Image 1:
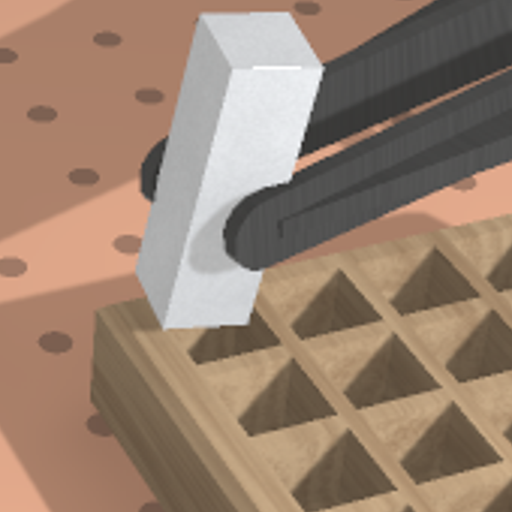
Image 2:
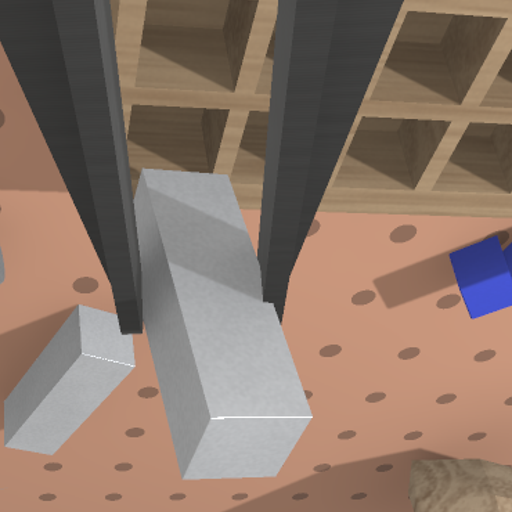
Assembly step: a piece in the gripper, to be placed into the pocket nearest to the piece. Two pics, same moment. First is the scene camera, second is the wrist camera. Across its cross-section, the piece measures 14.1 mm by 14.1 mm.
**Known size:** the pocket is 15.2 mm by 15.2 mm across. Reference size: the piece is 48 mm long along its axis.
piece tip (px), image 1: (190, 297)
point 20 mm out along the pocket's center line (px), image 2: (186, 242)
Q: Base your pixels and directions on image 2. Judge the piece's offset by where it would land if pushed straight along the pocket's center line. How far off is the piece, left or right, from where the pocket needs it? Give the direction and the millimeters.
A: 1.2 mm left
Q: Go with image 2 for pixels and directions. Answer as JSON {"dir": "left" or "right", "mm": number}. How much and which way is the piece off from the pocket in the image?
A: {"dir": "left", "mm": 1.2}
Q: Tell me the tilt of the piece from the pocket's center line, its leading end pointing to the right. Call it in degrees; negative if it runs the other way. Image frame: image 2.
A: -6
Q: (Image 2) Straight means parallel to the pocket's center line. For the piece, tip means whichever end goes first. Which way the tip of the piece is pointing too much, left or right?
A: It points too much to the left.
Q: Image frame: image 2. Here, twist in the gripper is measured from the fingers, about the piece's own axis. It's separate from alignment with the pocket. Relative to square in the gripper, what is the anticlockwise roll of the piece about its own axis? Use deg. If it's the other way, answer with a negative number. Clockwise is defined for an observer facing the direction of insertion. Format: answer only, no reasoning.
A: -17
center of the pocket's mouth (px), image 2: (173, 145)
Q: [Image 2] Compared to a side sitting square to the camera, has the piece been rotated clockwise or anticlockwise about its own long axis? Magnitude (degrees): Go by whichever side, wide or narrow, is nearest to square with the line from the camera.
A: 27° clockwise
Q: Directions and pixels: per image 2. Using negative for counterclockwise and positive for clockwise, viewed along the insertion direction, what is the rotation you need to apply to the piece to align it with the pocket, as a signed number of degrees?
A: -6°
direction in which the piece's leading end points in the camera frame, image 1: [-0.19, 0.75, 0.64]
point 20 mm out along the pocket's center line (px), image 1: (229, 223)
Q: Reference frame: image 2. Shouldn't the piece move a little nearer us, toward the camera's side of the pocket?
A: Yes
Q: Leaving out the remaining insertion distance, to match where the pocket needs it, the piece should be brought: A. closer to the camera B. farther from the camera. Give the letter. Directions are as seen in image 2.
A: A
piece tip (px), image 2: (174, 207)
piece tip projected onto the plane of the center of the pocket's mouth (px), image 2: (169, 172)
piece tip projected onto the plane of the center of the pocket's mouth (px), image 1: (187, 335)
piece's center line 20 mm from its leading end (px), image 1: (218, 195)
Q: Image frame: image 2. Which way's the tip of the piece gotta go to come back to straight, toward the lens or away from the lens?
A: Toward
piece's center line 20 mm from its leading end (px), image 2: (200, 297)
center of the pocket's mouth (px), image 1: (218, 326)
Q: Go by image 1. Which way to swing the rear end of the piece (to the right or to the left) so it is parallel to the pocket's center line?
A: left
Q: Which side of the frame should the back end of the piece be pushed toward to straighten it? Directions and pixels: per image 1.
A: Left
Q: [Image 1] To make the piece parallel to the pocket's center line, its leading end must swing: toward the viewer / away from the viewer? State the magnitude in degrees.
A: 1° toward
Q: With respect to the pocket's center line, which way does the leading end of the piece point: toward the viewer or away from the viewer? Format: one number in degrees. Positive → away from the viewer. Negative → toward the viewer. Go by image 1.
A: 1
